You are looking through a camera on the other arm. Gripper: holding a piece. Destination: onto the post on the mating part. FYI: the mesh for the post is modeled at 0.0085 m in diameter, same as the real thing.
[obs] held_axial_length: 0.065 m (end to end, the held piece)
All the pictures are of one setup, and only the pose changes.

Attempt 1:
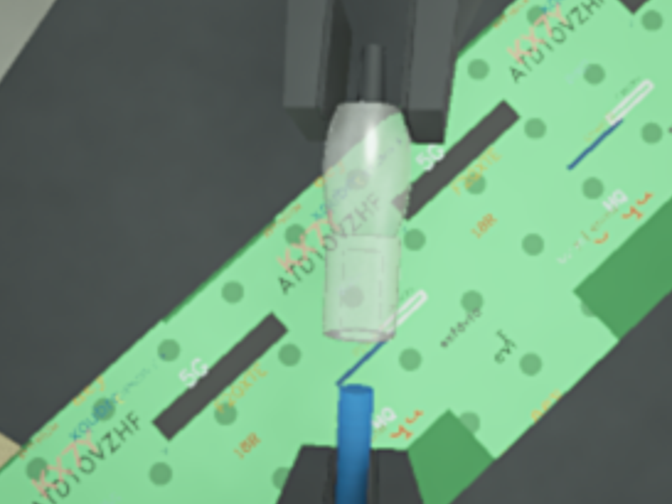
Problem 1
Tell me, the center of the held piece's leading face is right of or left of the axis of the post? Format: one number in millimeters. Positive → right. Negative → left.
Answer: 0.0
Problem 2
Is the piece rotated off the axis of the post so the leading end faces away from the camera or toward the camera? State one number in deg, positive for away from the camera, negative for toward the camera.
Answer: 0
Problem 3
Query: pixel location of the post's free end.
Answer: (356, 388)
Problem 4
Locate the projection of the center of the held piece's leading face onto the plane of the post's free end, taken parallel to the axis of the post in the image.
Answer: (356, 388)
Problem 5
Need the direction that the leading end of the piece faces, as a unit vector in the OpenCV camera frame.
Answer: [-0.05, 1.00, 0.07]

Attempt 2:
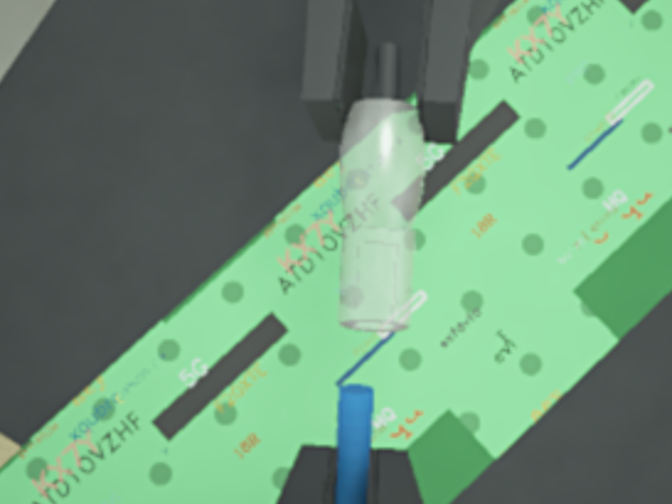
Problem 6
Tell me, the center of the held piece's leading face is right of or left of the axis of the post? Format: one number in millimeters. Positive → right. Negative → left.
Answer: 3.4
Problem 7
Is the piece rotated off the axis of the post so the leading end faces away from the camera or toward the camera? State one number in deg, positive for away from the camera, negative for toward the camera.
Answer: 0
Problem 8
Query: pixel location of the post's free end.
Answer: (356, 388)
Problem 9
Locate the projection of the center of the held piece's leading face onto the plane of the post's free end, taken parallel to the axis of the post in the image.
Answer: (371, 384)
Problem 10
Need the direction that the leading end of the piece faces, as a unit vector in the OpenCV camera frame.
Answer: [-0.05, 1.00, 0.07]

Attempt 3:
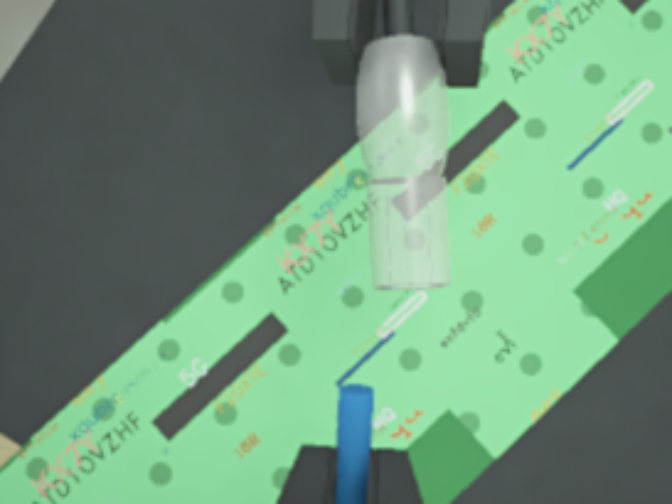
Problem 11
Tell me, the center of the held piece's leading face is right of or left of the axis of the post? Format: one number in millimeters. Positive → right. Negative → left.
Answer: 11.2
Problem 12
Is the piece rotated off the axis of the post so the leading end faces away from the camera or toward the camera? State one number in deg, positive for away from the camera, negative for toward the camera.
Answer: -1
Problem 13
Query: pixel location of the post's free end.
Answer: (356, 388)
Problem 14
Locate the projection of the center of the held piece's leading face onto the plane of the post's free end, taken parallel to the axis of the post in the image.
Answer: (405, 399)
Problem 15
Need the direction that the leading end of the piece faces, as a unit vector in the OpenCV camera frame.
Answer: [0.05, 1.00, 0.05]

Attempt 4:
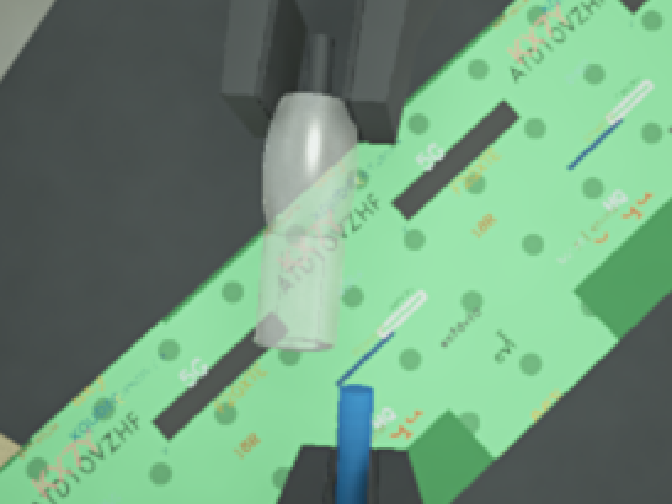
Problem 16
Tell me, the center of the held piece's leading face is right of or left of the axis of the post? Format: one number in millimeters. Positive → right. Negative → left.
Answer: -14.0
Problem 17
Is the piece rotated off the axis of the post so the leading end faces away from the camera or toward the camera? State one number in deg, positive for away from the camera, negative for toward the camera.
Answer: -3
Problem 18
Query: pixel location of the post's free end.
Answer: (356, 388)
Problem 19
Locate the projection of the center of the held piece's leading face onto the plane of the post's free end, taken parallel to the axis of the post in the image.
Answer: (293, 399)
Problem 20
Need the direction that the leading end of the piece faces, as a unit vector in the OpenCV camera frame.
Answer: [-0.09, 1.00, 0.01]

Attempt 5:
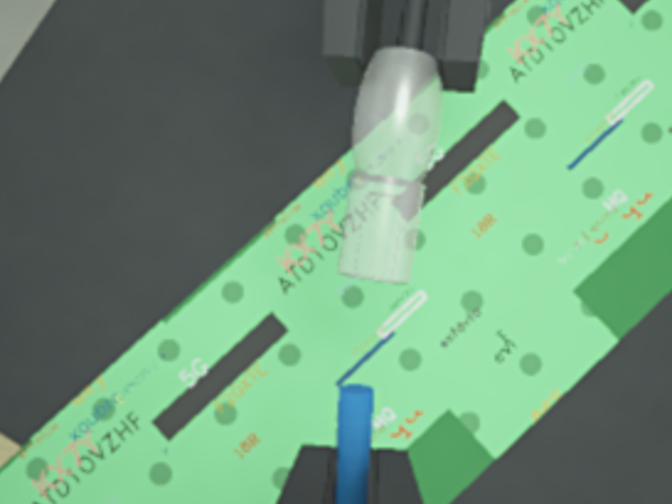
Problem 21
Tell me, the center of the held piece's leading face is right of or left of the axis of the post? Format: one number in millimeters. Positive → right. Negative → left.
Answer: 2.5
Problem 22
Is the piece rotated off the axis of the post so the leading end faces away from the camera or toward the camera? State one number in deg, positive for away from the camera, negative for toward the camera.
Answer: -2
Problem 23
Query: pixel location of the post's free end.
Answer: (356, 388)
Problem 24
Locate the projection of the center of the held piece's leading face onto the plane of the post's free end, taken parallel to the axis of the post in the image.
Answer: (367, 386)
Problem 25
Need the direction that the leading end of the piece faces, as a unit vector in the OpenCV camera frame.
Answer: [-0.15, 0.99, 0.03]

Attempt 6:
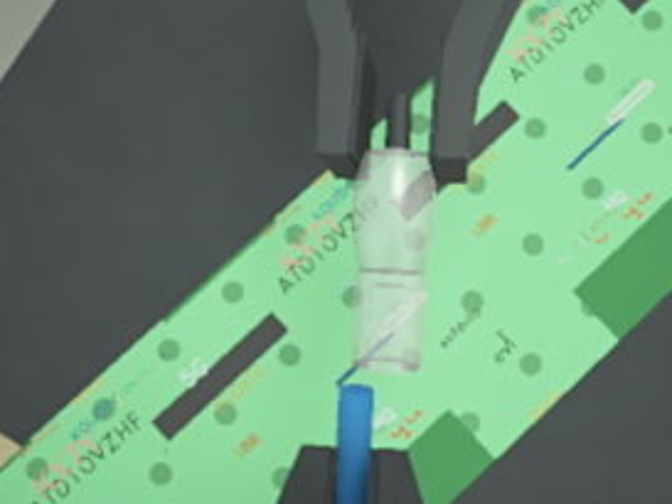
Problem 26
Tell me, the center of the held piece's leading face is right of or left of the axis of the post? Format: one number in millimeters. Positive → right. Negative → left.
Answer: 6.7
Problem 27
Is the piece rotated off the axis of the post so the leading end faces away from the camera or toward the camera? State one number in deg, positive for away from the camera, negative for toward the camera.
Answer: 0
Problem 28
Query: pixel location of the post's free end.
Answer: (356, 388)
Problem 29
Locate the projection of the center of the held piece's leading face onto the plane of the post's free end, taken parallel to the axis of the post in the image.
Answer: (384, 382)
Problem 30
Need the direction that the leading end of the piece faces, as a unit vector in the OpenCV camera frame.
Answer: [-0.05, 1.00, 0.07]

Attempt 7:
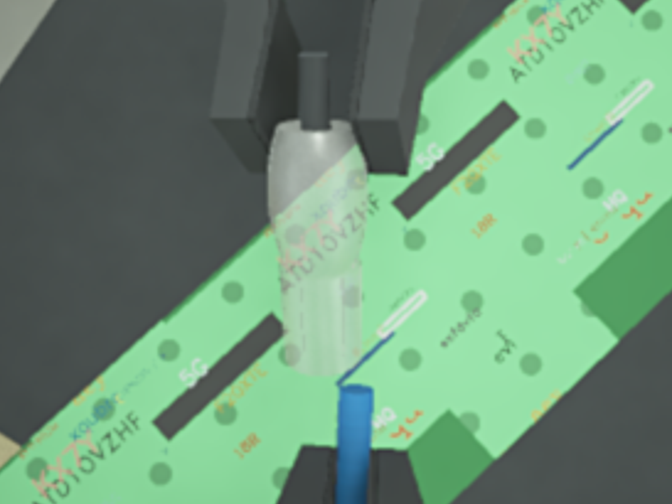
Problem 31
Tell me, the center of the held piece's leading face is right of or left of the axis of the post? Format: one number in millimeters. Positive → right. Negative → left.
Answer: -7.9
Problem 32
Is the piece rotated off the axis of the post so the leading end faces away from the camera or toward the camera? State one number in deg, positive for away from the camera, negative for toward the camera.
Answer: 20
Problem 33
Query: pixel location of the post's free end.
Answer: (356, 388)
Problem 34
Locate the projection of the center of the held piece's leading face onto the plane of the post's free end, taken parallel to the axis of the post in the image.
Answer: (322, 390)
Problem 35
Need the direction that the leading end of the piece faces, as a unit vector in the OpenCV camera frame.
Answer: [-0.01, 0.91, 0.41]

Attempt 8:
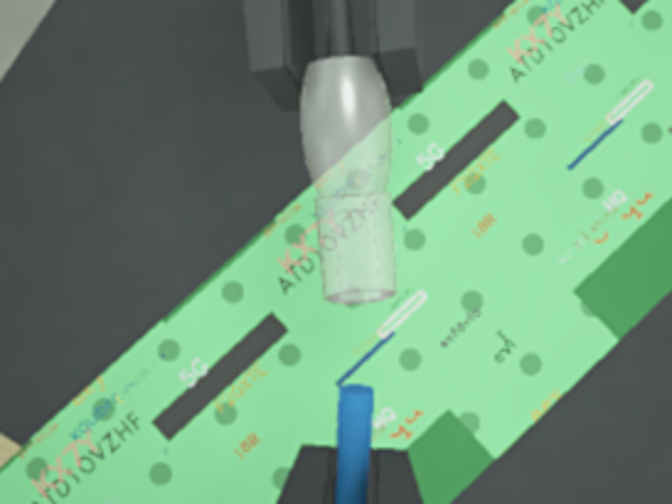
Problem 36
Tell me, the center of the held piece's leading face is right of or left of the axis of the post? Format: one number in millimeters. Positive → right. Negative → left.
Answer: -0.1
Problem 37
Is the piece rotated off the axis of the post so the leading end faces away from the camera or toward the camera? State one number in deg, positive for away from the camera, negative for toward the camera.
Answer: 5
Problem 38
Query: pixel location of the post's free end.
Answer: (356, 388)
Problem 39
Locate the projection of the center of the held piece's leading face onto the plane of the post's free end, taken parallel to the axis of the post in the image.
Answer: (356, 388)
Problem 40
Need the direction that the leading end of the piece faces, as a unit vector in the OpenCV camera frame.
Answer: [0.07, 0.99, 0.15]
